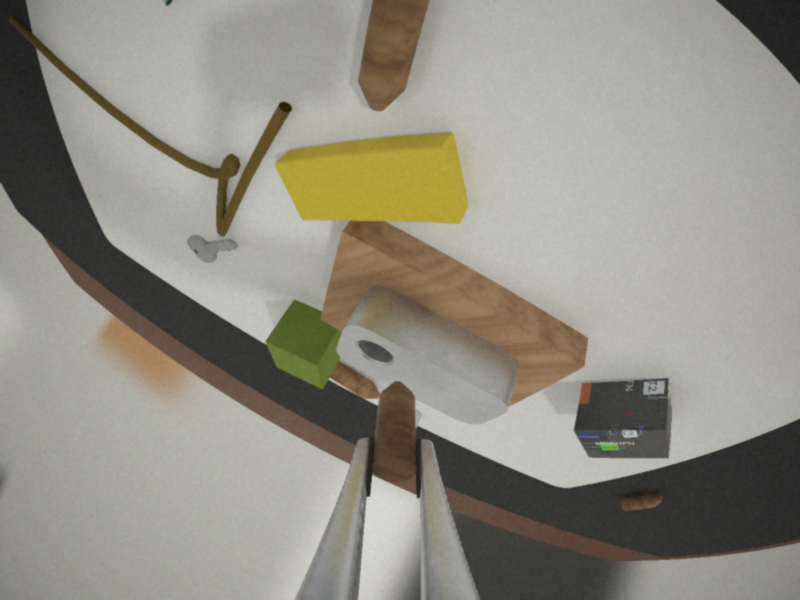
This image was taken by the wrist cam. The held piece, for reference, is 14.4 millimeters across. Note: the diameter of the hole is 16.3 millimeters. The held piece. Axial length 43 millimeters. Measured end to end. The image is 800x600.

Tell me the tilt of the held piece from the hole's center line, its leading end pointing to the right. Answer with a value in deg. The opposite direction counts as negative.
-13
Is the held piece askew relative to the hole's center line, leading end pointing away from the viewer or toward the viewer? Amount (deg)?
Away, 30°
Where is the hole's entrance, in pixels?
(374, 353)
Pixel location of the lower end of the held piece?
(397, 385)
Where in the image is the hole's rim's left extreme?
(357, 345)
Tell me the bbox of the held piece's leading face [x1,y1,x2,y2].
[391, 380, 403, 390]
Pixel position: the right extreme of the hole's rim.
(391, 362)
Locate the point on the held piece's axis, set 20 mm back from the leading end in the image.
(396, 420)
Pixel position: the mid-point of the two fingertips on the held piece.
(395, 443)
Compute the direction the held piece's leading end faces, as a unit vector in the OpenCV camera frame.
[0.02, -0.46, 0.89]
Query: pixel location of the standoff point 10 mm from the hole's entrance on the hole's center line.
(364, 372)
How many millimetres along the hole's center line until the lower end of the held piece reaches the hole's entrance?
9.2 mm
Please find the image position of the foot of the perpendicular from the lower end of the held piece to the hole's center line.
(365, 371)
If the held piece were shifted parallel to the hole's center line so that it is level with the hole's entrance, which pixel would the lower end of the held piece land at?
(406, 367)
